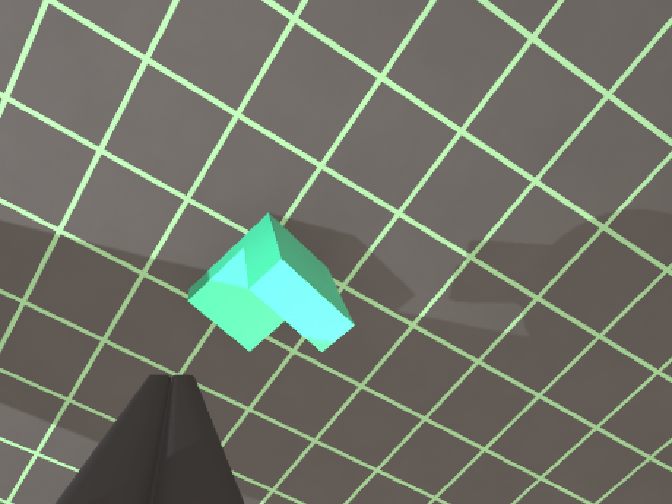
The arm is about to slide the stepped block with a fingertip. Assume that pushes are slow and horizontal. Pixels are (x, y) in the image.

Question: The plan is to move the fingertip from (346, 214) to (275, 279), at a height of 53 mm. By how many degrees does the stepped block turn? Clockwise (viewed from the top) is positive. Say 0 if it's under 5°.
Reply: -29
